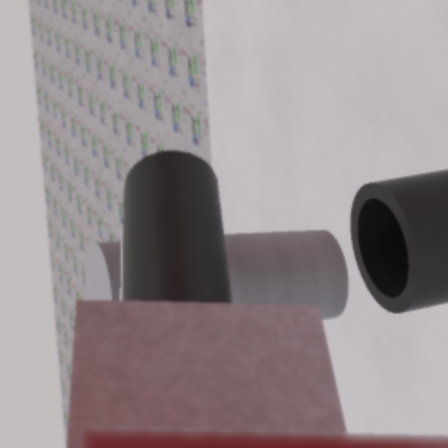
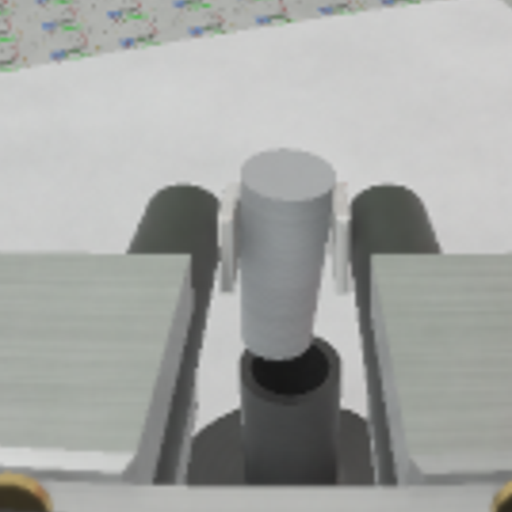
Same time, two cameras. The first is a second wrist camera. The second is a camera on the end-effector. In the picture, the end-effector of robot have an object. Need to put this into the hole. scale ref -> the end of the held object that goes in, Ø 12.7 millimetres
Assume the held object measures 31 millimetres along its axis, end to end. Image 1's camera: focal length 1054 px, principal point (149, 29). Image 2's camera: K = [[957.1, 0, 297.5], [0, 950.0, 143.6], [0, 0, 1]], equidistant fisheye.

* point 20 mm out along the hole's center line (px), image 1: (242, 274)
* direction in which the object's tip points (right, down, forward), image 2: [-0.07, 0.86, 0.51]
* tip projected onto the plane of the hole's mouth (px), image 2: (276, 368)
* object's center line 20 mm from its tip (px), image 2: (283, 235)
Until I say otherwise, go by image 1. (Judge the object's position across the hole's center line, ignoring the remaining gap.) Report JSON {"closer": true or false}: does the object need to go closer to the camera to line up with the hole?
{"closer": true}
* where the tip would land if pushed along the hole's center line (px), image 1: (381, 262)
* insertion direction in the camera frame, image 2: [0.00, 0.84, 0.55]
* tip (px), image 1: (328, 273)
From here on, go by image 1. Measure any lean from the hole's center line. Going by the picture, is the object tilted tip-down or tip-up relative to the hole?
tip-down
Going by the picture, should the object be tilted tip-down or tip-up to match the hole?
tip-up
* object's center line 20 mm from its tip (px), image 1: (182, 289)
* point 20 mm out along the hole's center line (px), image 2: (289, 276)
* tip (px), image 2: (276, 335)
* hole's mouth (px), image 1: (382, 247)
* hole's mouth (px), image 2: (290, 366)
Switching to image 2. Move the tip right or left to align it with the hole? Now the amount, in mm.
right, 2 mm
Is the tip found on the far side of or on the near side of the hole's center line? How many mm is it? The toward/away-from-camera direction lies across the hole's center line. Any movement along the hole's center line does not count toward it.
0 mm
